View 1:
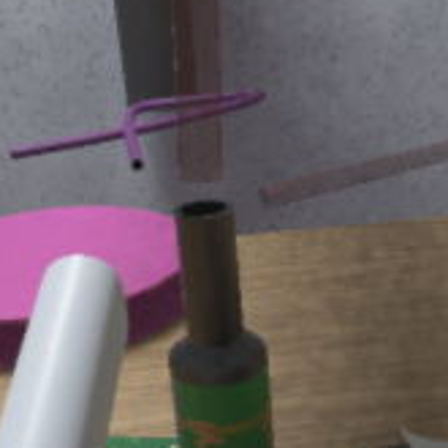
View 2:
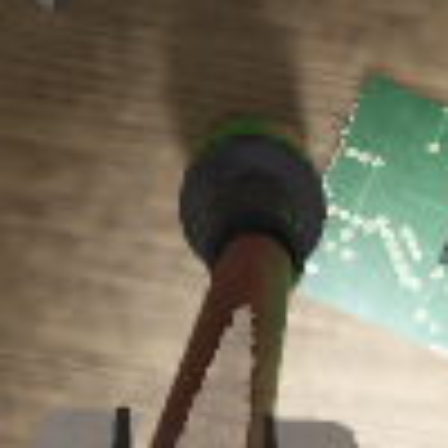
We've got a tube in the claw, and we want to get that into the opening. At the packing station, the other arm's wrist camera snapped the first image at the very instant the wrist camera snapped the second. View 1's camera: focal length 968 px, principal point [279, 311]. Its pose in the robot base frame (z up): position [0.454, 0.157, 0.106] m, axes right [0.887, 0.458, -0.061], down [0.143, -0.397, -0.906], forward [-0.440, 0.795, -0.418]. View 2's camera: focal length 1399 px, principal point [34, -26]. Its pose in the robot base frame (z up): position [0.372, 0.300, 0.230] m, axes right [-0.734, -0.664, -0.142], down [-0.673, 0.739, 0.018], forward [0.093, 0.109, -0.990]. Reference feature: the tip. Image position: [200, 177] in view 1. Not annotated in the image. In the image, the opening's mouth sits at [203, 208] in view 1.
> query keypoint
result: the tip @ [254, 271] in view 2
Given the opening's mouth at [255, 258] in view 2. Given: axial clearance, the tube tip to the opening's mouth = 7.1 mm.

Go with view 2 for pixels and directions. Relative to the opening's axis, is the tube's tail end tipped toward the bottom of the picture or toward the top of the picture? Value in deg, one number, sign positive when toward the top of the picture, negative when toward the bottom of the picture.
0
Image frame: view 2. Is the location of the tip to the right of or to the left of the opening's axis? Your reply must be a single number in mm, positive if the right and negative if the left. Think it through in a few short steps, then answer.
Tip at [254, 271], opening at [255, 258]
Gap along the axis ≈ 7.1 mm
Pushed straight in, it lands at [254, 259]
Its miss has a component of 1.1 px to the left
Scale that way ≈ 7.47 px/mm
Offset = 1.1 / 7.47 = 0.1 mm
Answer: -0.1
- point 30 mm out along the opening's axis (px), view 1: [189, 70]
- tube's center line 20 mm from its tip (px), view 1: [198, 84]
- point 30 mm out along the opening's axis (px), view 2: [258, 315]
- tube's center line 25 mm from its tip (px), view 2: [242, 320]
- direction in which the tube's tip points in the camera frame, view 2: [0.21, -0.02, 0.98]
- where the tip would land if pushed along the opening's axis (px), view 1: [203, 208]
